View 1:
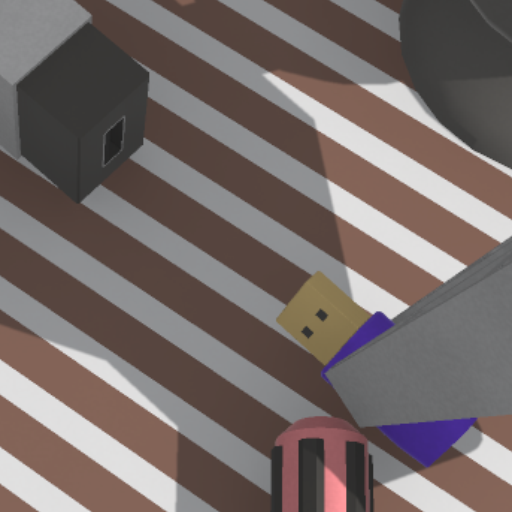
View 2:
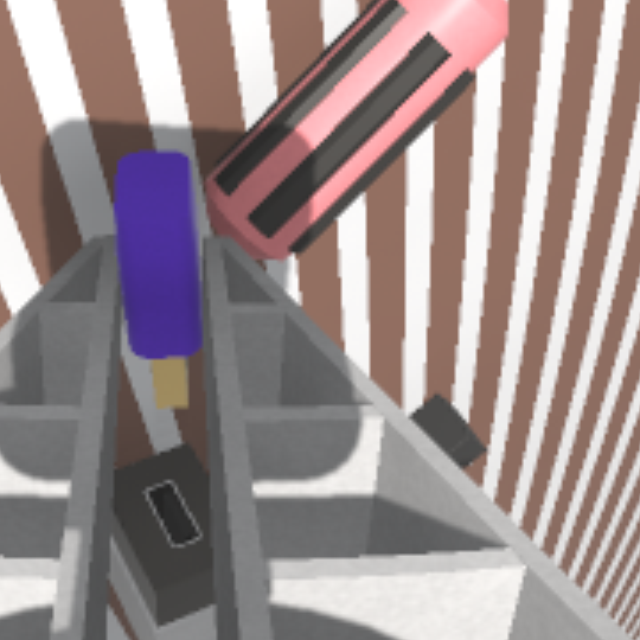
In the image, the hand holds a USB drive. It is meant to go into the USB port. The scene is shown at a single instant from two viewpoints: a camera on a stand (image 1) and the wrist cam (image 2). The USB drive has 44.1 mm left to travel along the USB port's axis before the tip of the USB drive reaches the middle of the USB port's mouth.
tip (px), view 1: (296, 295)
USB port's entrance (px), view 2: (172, 514)
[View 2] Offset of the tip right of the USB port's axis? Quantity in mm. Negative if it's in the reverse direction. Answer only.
1
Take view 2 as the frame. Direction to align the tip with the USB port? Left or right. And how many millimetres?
1 mm left
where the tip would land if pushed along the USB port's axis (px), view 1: (113, 138)
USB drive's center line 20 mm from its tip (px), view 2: (162, 279)
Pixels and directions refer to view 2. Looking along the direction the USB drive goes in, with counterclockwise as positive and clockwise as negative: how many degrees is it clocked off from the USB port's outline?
-24.4°
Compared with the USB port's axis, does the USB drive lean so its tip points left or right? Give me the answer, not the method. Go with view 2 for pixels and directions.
right
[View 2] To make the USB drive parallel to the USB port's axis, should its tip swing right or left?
left
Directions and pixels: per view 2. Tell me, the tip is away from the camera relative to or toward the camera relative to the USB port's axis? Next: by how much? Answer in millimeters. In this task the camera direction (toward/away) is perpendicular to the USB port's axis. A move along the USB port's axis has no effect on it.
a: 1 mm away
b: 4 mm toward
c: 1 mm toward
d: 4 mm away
c
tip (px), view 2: (172, 376)
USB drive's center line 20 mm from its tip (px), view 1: (383, 373)
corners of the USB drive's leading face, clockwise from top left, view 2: (157, 345), (187, 344), (188, 408), (156, 409)
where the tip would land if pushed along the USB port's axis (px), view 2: (176, 520)
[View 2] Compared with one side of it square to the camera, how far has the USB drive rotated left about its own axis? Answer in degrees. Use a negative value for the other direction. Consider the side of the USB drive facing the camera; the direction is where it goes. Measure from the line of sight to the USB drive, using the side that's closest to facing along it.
4.5
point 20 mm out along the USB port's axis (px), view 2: (170, 455)
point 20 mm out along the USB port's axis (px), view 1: (193, 211)
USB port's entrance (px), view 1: (113, 142)
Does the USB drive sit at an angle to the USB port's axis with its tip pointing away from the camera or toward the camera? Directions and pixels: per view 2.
toward
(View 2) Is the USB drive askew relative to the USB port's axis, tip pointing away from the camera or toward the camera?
toward
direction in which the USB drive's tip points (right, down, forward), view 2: [0.05, 0.82, 0.57]
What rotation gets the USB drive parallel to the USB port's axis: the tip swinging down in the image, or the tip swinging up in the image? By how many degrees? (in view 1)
1.4 degrees down
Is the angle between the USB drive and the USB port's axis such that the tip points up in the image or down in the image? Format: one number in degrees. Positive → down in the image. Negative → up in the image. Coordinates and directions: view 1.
-1.4
